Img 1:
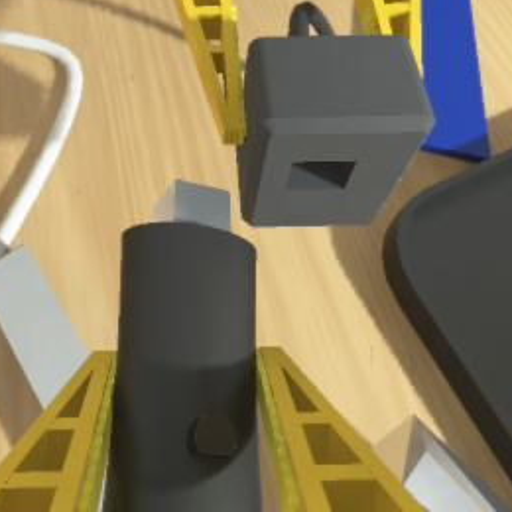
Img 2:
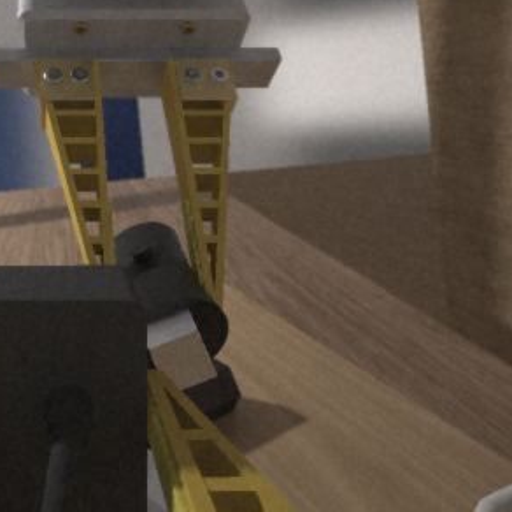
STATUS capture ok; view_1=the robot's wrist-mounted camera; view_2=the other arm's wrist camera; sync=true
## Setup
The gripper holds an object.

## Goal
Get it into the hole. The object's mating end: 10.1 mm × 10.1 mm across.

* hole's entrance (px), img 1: (319, 176)
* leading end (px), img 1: (191, 196)
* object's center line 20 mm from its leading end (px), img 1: (188, 317)
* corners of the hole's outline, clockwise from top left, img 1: (292, 162), (357, 160), (344, 189), (284, 190)
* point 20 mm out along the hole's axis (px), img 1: (340, 297)
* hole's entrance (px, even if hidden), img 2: (65, 350)
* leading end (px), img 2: (182, 362)
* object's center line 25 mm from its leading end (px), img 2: (161, 302)
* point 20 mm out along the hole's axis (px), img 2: (63, 306)
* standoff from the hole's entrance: 2 mm
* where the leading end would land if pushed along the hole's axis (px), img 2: (185, 368)
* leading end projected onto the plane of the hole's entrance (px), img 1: (190, 187)

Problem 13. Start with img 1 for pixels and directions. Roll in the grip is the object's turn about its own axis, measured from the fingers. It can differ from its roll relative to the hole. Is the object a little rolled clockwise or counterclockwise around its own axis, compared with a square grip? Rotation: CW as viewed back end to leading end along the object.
clockwise

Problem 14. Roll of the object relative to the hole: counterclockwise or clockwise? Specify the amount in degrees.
23° clockwise

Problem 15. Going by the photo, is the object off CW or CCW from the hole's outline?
It's off 23° CW.

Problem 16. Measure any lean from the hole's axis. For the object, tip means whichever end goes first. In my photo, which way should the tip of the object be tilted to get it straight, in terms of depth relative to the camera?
Toward the camera

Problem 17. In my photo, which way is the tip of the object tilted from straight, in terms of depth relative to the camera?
Away from the camera

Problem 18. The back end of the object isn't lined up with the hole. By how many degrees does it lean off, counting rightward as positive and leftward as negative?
-2°

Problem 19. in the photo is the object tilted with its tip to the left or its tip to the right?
right
